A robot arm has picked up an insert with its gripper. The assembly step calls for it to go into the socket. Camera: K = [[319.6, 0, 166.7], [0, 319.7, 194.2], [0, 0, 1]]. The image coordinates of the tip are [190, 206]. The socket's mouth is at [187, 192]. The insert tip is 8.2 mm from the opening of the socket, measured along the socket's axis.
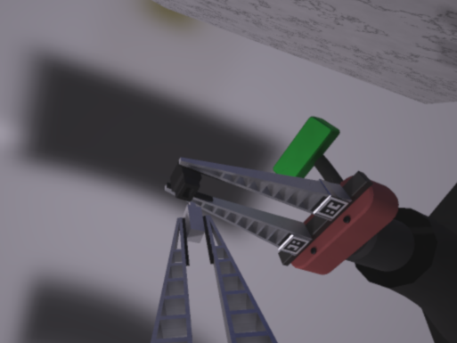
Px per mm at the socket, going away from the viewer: 1.3

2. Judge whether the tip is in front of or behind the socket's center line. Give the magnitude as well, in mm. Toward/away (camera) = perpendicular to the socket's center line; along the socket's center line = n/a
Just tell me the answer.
4 mm behind
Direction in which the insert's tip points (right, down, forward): [-0.03, -0.58, 0.81]

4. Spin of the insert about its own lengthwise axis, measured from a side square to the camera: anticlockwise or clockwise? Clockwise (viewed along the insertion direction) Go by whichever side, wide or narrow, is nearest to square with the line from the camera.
Clockwise
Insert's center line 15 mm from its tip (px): [193, 223]
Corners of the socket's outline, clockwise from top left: [187, 187], [194, 189], [188, 198], [181, 196]
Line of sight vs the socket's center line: 40°
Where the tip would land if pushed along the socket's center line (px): [189, 197]

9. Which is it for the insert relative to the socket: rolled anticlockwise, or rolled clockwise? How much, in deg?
Unclear from this view: somewhere between 4° anticlockwise and 32° anticlockwise. I'd look again from closer, or from another side.

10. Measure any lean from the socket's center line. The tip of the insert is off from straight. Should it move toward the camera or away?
toward

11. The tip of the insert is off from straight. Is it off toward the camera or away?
away

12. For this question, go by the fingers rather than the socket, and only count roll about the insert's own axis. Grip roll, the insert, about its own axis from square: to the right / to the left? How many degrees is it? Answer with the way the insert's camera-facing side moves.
Unclear from this view: somewhere between 4° left and 24° right. I'd look again from closer, or from another side.
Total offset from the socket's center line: 4 mm
